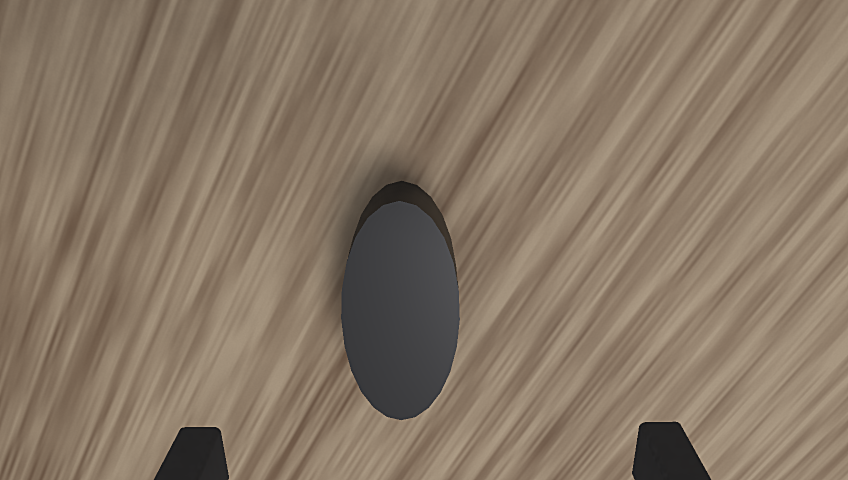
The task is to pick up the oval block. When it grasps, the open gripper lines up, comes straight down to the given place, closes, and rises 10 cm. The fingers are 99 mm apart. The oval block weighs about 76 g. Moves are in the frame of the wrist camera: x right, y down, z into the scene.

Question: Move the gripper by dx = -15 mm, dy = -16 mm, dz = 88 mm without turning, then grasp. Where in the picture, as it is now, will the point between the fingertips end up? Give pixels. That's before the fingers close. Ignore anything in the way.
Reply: (388, 331)

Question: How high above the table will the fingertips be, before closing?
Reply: 33 mm

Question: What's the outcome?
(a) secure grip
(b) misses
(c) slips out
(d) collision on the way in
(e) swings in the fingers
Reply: b
